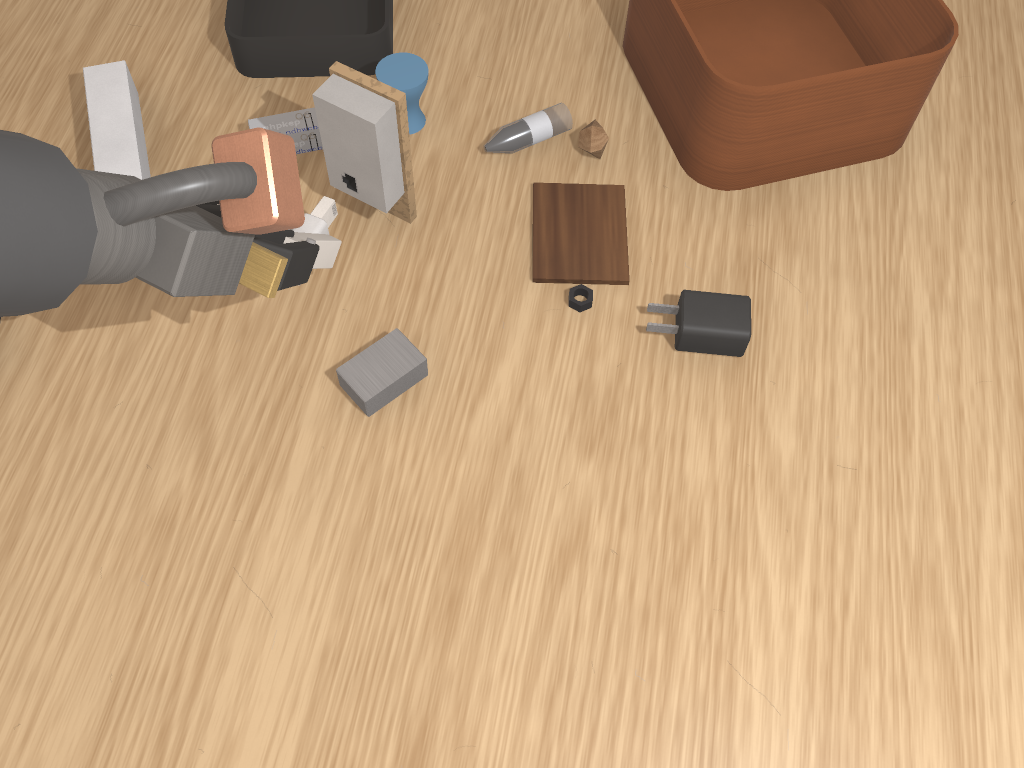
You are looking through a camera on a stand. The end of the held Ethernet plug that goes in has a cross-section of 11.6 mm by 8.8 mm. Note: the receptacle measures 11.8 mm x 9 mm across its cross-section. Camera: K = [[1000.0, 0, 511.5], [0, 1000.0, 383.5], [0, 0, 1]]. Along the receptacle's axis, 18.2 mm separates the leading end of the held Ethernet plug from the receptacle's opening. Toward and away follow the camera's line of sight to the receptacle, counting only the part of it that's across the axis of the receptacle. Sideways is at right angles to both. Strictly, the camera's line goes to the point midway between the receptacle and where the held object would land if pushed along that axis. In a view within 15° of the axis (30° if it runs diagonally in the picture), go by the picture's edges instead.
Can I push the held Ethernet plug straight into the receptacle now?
No. Tilt the held Ethernet plug's tail end 5° to the left and 4° further from the camera, pivoting on its tip. Then slide it straight in.
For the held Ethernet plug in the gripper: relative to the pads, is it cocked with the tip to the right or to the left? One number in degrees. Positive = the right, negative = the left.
-4
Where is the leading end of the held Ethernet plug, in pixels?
(331,204)
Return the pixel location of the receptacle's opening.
(351,182)
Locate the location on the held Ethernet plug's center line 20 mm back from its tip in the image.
(312,231)
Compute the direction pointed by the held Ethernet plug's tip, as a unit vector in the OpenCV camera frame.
[0.42, -0.78, 0.47]
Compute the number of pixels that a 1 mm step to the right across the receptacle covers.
1.9
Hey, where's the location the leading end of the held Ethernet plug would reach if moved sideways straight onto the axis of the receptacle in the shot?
(331,204)
